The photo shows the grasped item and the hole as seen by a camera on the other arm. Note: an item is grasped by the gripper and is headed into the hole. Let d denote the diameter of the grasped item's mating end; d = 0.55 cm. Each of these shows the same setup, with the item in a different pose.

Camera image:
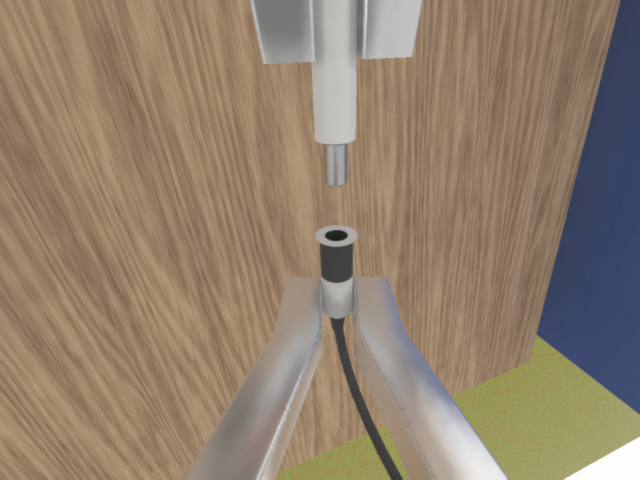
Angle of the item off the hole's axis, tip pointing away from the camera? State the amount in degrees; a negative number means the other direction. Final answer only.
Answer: 0
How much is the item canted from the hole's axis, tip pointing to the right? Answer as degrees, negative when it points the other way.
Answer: 0
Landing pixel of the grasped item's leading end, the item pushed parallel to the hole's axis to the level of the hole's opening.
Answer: (336, 235)
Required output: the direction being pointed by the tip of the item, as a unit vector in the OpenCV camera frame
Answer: [0.03, 0.86, 0.51]

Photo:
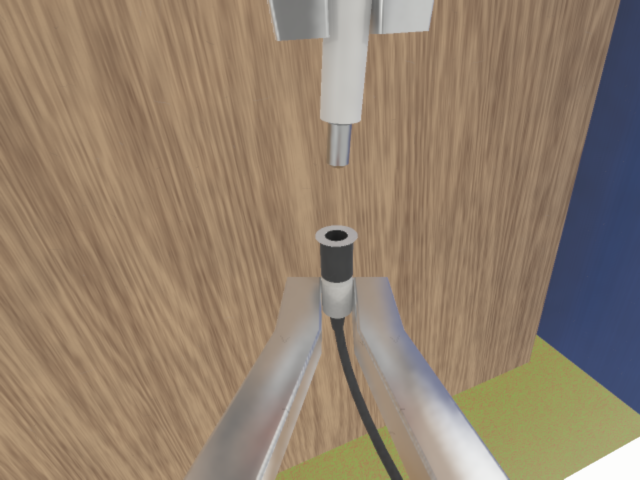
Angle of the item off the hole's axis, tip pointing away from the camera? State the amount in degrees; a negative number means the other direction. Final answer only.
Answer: 1
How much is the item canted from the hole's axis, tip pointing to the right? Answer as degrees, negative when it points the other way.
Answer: -4
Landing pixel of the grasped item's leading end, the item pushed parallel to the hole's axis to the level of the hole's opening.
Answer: (337, 230)
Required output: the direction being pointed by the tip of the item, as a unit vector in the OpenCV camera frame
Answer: [-0.04, 0.85, 0.53]

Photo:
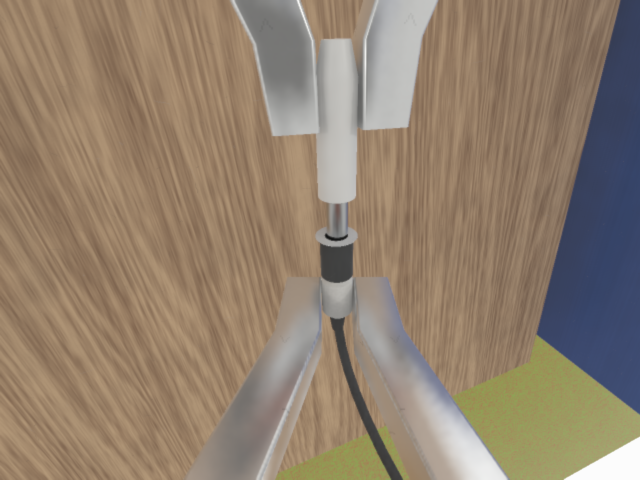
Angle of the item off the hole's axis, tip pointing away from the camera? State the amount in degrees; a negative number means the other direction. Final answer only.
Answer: 0
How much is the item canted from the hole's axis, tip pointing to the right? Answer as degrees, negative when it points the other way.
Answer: 0
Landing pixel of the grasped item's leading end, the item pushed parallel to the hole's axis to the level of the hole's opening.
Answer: (337, 235)
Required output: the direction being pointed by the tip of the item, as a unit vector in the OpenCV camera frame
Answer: [0.03, 0.86, 0.50]
